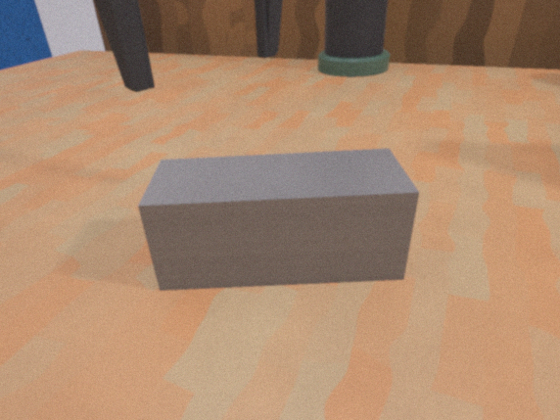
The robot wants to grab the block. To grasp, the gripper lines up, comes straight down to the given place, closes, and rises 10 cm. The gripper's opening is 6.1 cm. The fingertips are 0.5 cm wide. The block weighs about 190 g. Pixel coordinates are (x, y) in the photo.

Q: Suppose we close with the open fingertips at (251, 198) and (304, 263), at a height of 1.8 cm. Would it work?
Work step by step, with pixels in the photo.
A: Way in: clear.
The fingers overlap it by 2.7 cm from their tips.
Width at the pads: 4.8 cm
Once gripped, the pads press on it about 20° from head-on.
Weight: about 190 g
Center of mass: (277, 217), 0.3 cm horizontally from the middle of where it's gripped
The pads can hold that.
Answer: Yes
